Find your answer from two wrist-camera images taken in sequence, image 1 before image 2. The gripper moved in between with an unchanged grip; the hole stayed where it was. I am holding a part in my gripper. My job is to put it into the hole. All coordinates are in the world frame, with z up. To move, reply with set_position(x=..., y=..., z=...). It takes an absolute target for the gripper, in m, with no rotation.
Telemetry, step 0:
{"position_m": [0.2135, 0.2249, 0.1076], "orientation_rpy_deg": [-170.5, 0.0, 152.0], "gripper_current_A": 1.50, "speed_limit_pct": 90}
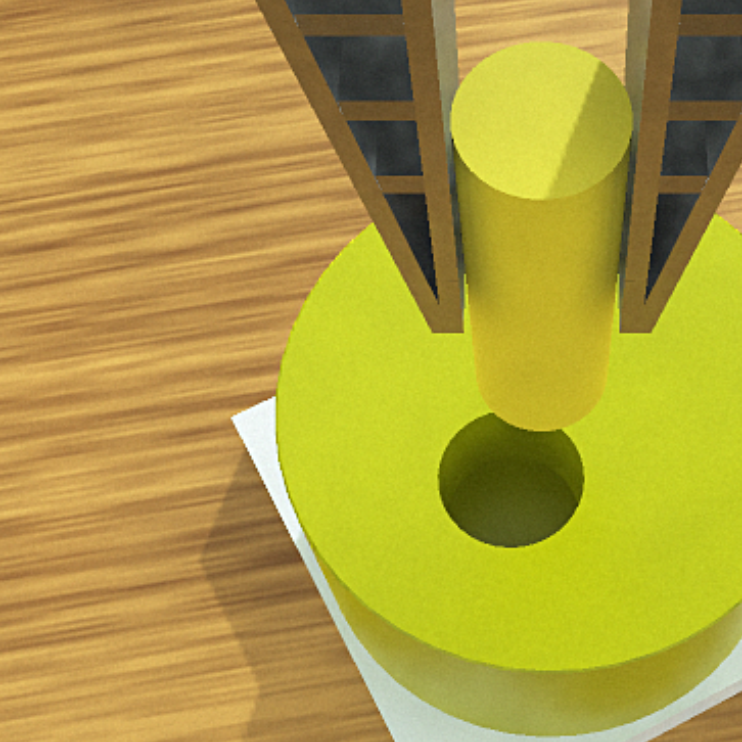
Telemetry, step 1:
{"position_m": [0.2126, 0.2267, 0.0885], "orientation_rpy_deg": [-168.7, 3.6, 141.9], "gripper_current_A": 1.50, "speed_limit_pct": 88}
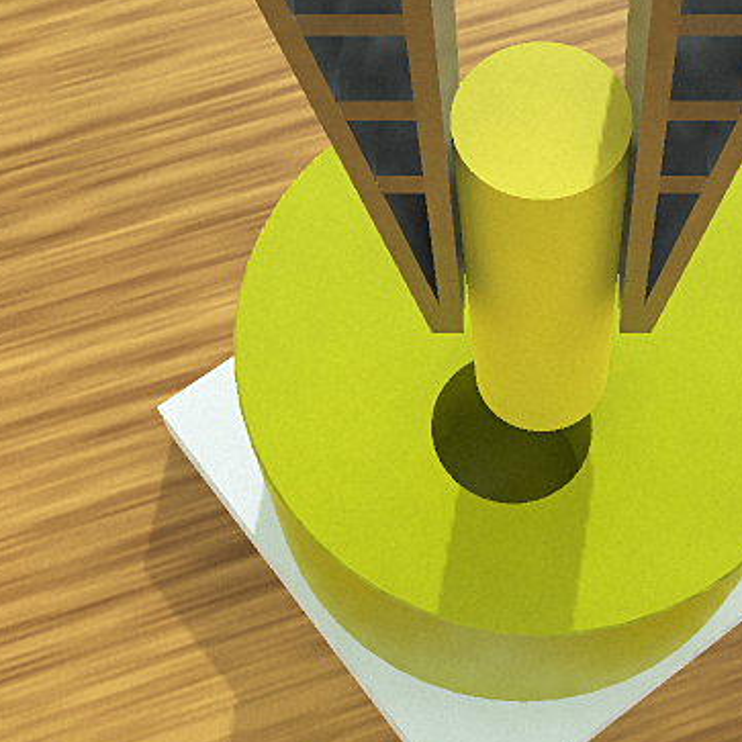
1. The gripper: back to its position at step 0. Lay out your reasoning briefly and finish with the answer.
Now at [0.2126, 0.2267, 0.0885]
Move by [0.0009, -0.0018, 0.0191]
x: 0.2126 + 0.0009 = 0.2135
y: 0.2267 - 0.0018 = 0.2249
z: 0.0885 + 0.0191 = 0.1076
So: set_position(x=0.2135, y=0.2249, z=0.1076)

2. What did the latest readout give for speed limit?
88%
